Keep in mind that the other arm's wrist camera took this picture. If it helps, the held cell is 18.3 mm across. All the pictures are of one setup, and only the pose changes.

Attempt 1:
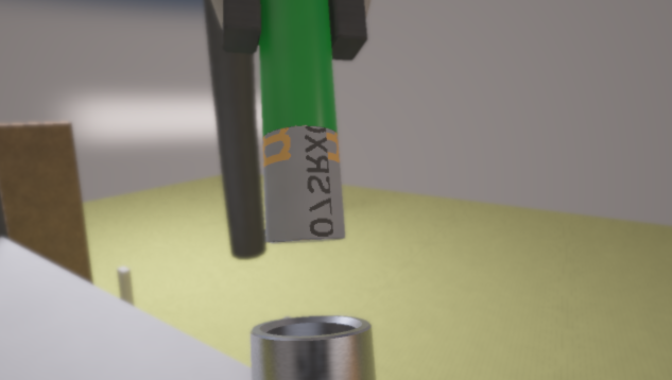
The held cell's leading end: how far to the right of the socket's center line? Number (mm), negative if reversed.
0.0
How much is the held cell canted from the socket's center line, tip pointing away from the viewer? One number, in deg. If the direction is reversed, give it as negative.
0
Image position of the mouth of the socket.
(310, 324)
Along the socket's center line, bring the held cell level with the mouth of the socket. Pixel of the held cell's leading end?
(310, 324)
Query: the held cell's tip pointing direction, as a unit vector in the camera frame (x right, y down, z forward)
[0.05, 0.98, -0.18]

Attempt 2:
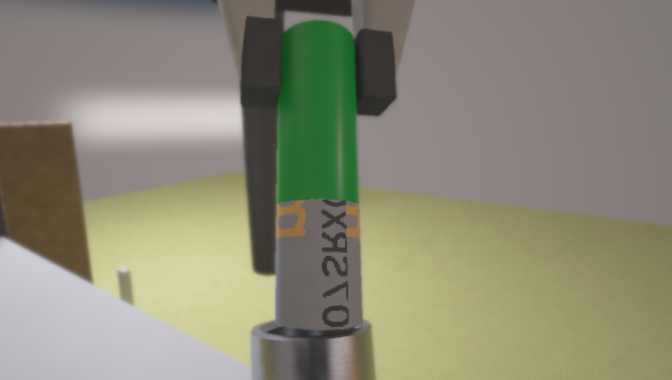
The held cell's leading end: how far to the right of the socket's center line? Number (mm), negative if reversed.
1.8
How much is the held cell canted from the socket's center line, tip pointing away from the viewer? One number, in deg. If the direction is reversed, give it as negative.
-2
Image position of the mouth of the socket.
(310, 324)
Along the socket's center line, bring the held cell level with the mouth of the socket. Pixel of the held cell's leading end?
(319, 328)
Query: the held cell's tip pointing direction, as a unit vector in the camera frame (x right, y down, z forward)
[0.00, 0.98, -0.21]

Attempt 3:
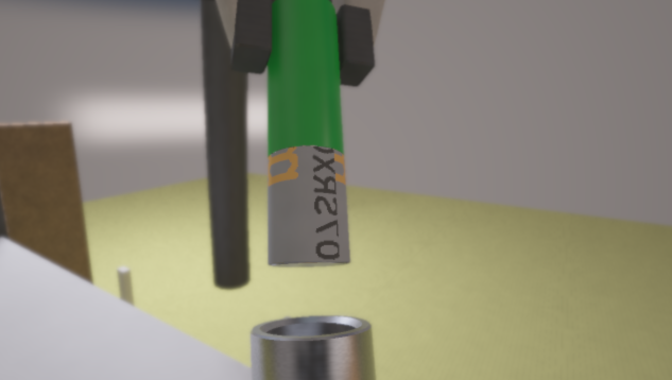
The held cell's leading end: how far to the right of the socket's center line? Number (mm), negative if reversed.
0.4
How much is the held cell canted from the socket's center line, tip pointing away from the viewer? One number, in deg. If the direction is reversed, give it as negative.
-5
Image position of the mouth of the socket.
(310, 324)
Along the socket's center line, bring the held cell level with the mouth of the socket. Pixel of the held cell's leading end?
(312, 326)
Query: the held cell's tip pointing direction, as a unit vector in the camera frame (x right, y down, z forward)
[0.02, 0.96, -0.26]

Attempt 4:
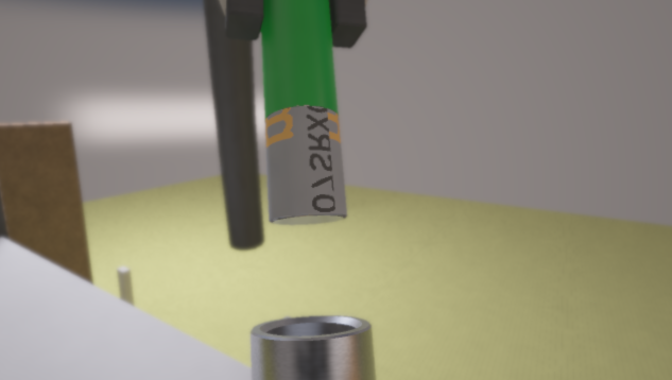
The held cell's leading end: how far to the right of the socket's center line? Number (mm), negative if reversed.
0.8
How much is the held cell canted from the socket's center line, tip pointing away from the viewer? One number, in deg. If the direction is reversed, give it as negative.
-2
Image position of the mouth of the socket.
(310, 324)
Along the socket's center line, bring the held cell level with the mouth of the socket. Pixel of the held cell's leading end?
(314, 324)
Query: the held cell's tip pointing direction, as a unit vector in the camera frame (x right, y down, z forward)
[0.06, 0.98, -0.21]

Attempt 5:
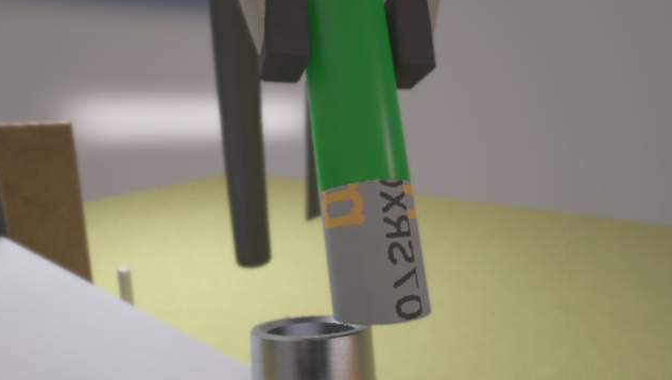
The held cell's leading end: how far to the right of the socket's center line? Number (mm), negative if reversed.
14.5
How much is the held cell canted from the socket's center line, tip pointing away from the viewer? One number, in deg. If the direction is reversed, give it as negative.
1
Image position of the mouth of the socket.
(310, 324)
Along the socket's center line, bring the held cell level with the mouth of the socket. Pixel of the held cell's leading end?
(382, 332)
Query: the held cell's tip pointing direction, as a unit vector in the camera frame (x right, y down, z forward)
[0.10, 0.98, -0.17]

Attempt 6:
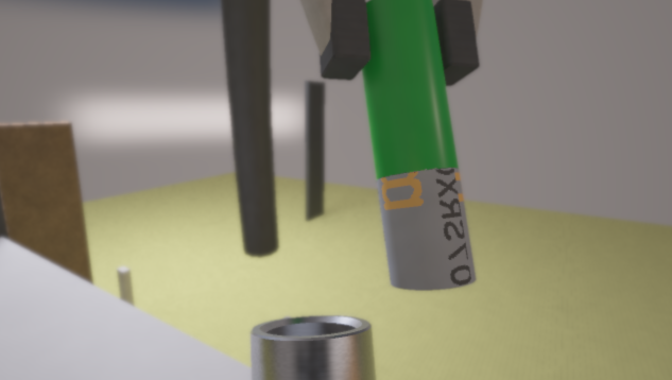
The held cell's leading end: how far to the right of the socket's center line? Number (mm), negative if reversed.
27.4
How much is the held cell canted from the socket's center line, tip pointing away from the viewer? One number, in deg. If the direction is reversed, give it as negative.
5
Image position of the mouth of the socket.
(310, 324)
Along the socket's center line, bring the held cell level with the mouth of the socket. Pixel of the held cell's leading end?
(436, 317)
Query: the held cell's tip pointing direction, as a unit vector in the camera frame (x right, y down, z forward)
[0.11, 0.99, -0.10]

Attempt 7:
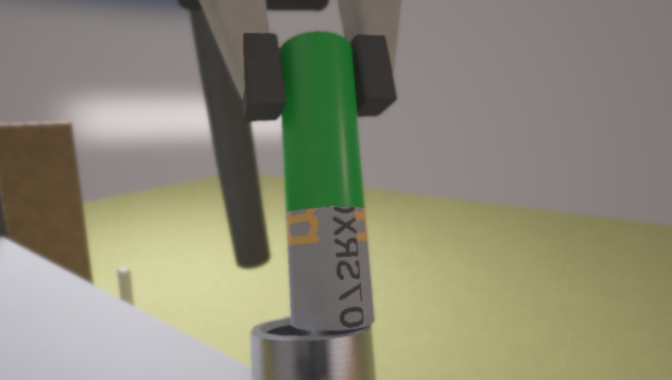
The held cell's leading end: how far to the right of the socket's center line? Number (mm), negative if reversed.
4.8
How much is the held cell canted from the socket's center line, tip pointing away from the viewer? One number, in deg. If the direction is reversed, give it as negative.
0
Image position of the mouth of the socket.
(310, 324)
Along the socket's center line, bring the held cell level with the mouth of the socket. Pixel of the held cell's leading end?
(332, 324)
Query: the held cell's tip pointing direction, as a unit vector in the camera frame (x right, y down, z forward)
[0.05, 0.98, -0.18]
